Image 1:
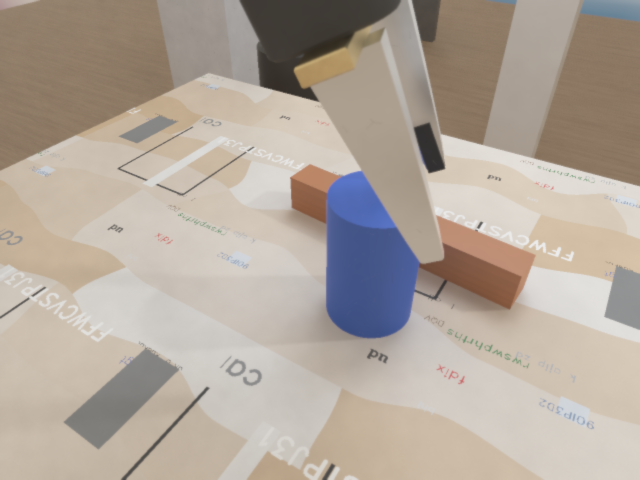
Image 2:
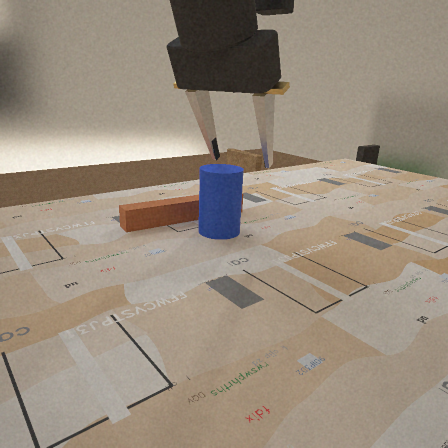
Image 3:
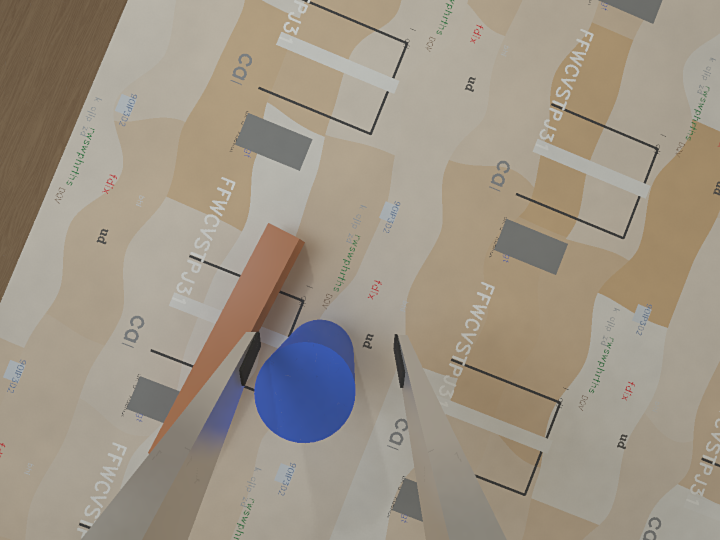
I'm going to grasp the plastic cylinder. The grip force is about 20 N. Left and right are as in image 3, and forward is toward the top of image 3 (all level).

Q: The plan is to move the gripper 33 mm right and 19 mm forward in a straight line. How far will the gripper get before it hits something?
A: All the way
